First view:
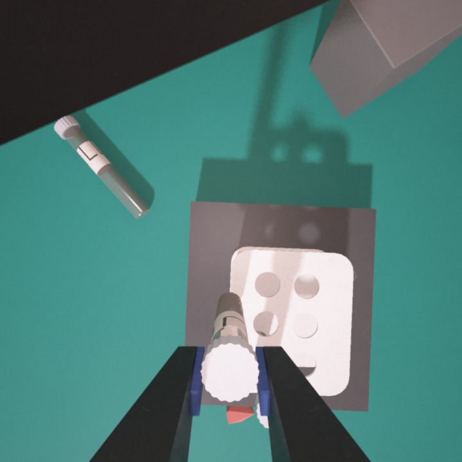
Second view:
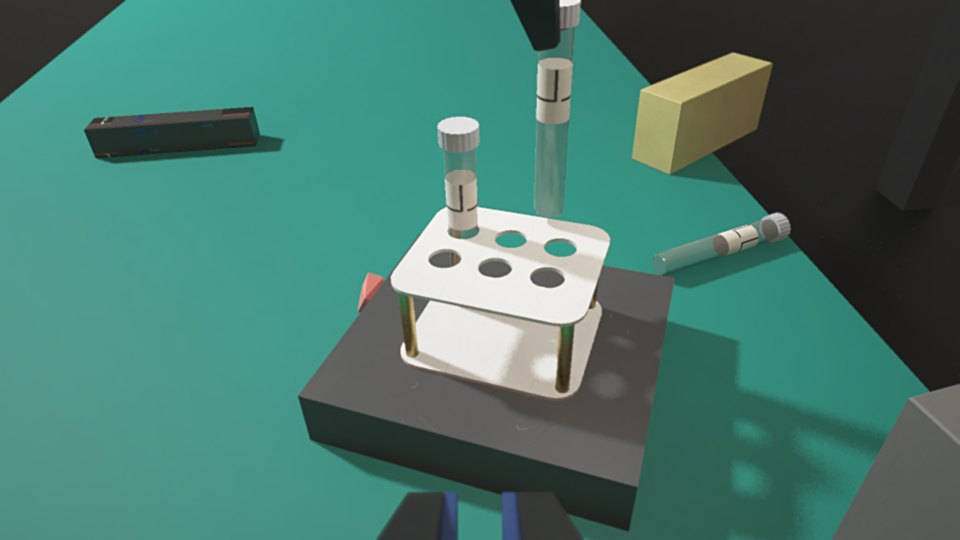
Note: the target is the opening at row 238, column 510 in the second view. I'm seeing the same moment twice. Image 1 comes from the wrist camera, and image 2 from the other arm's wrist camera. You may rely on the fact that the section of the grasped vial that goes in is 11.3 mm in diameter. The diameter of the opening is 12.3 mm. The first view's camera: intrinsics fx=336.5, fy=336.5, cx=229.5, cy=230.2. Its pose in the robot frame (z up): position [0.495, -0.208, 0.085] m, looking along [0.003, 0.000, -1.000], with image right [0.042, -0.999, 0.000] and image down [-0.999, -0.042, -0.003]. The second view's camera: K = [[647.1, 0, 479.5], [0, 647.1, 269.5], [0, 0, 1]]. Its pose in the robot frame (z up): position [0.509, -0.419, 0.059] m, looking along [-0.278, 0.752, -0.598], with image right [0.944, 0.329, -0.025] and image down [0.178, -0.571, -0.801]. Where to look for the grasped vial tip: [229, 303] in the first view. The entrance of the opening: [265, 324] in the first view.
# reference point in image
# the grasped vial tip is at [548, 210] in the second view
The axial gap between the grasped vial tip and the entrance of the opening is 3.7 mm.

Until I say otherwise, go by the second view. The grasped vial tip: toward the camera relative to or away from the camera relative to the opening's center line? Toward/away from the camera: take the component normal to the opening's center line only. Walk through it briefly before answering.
The second view: tip at [548, 210], opening at [510, 238]
The first view: tip at [229, 303], opening at [265, 324]
Let g be the gap along the axis, d the offset away from the second view's camera, and s the offset to the right in the second view
s ≈ 13.9 mm
In the second view it looks 10.9 mm out along the axis: 0.83 g + 0.56 d - 0.02 s = 10.9
In the first view it looks -12.2 mm across the axis (right is positive): -0.99 d + 0.15 s = -12.2
Solving: g = 3.7 mm, d = 14.4 mm
Final answer: away

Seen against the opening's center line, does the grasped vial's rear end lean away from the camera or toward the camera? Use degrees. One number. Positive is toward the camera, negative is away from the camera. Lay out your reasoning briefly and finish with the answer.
Tip at [548, 210]
50 mm back along its center line: [554, 84]
If it were straight, that would be at [554, 84]
The difference has a component of 0.0 px toward the camera
At about 1.09 px/mm, that's 0.0 / 1.09 = 0.0 mm
Its rear end leans asin(0.0 / 50) = 0° that way
Final answer: 0

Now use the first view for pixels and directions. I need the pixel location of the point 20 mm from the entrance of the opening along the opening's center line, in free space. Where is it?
[270, 337]

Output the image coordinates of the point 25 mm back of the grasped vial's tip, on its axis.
[229, 317]

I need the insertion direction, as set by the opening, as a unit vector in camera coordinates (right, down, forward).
[0.00, 0.00, 1.00]

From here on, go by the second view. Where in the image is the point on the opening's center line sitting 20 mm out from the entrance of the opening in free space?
[511, 191]

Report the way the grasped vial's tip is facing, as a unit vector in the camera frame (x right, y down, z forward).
[0.03, 0.80, 0.60]

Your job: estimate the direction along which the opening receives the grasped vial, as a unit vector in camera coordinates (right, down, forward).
[0.03, 0.80, 0.60]

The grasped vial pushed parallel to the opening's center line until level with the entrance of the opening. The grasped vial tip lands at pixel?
[548, 218]

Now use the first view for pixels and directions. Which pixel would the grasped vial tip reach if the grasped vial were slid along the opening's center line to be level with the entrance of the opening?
[229, 302]

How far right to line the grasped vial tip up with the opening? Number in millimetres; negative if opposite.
17.2

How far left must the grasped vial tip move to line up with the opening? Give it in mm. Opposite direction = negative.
-17.2
